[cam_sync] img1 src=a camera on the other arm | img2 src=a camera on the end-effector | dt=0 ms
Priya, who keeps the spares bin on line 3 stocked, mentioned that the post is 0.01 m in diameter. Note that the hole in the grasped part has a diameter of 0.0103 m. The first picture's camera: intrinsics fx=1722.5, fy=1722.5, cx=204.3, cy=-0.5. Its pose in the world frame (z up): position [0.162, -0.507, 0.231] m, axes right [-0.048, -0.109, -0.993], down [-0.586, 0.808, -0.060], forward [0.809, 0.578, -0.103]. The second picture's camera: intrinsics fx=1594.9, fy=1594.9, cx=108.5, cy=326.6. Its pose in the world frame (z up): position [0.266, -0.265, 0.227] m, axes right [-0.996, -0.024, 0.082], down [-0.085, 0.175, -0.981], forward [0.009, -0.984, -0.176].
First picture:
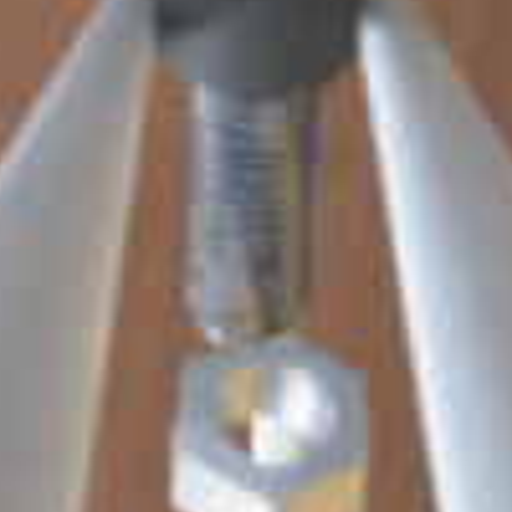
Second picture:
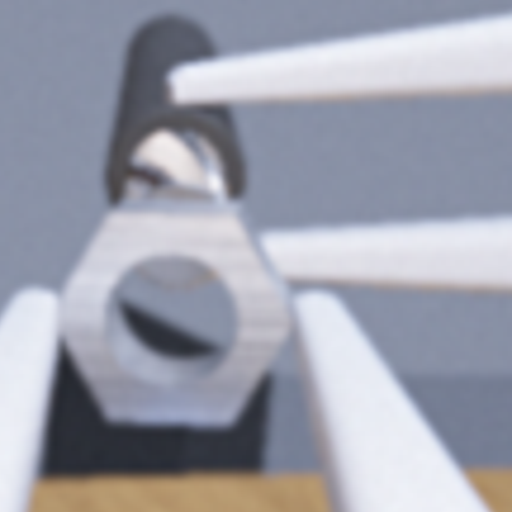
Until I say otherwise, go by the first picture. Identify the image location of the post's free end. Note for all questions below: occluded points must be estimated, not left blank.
(250, 306)

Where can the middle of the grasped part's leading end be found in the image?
(273, 411)

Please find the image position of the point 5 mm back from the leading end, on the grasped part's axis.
(268, 444)

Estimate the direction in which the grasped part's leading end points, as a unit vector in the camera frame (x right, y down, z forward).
[0.07, -0.74, -0.67]

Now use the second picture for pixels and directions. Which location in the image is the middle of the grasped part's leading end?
(181, 298)

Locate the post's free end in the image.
(178, 235)

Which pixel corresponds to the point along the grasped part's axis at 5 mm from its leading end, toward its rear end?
(175, 310)

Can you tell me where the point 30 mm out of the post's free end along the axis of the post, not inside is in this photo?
(182, 330)

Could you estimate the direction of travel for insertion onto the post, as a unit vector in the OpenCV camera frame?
[0.03, -0.28, 0.96]

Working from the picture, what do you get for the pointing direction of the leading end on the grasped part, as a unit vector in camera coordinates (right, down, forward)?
[0.14, -0.21, 0.97]

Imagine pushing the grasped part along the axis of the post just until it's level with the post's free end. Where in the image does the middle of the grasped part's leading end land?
(179, 261)

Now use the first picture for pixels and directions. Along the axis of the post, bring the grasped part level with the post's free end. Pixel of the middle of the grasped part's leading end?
(278, 308)

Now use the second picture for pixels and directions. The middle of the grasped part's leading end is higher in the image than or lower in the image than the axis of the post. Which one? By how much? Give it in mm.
lower, 2.3 mm

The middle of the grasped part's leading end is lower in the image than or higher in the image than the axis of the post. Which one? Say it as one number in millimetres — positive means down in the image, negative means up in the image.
2.3
